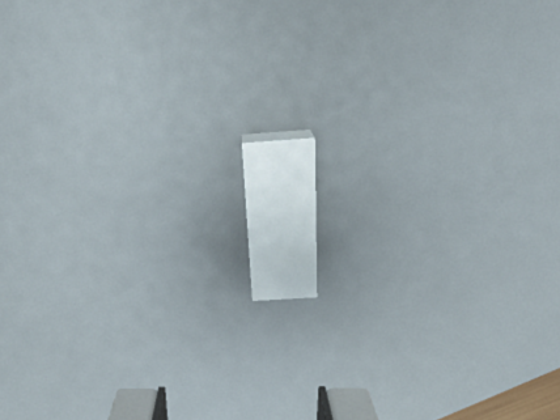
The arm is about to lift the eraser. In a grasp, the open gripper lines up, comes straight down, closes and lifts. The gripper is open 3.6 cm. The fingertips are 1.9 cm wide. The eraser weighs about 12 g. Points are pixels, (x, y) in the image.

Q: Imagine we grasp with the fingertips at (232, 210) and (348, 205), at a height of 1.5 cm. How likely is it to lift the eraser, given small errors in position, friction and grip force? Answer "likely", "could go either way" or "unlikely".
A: unlikely
